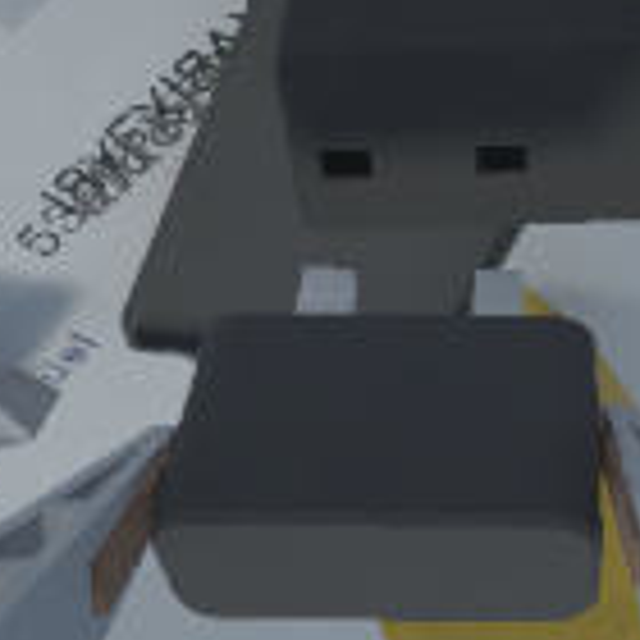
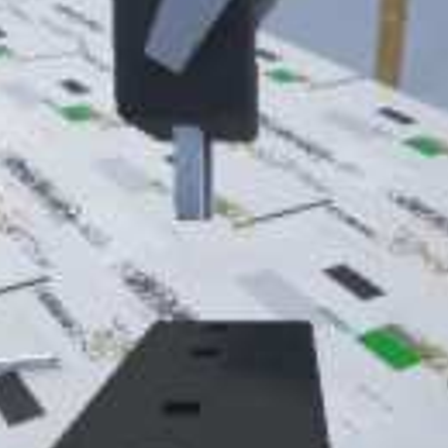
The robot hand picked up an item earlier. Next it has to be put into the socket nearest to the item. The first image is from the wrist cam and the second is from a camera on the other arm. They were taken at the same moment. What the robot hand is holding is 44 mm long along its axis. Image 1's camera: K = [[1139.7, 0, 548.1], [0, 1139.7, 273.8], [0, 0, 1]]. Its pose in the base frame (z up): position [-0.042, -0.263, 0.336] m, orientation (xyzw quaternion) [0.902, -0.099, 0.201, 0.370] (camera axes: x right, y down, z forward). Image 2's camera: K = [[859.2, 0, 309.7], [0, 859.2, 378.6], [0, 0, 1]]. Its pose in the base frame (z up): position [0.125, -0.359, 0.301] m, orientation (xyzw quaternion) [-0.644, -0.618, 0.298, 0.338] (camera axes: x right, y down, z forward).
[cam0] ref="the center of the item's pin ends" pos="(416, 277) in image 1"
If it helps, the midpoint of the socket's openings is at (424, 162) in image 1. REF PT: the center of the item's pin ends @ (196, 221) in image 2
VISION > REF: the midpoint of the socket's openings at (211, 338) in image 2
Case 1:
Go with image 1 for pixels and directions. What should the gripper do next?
Tilt the item's rear end 4.1° right, pivoting on its leading end. Shift the item 0.8 mm right and 2.3 mm towards the camera. Then guide it straight in.
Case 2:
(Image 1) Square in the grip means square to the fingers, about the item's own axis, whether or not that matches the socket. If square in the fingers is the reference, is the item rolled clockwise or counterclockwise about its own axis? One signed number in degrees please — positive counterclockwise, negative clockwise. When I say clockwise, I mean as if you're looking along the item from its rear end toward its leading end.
0.0
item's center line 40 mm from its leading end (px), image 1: (383, 545)
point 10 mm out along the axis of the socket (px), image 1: (423, 209)
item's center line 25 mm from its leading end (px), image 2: (194, 72)
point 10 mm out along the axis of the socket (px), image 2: (210, 283)
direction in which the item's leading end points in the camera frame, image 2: [-0.01, 0.98, 0.18]
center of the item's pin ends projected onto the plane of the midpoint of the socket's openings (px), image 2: (199, 336)
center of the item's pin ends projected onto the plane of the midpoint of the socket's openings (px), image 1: (418, 175)
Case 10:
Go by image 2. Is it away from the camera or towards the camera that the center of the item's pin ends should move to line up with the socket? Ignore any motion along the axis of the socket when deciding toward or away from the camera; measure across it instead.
towards
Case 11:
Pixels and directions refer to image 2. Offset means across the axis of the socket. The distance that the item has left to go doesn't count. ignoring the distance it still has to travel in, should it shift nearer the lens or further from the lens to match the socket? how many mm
nearer the lens, 1.2 mm
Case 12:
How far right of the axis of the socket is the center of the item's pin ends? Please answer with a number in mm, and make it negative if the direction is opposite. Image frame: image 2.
-2.1
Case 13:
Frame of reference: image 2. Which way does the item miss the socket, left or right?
left
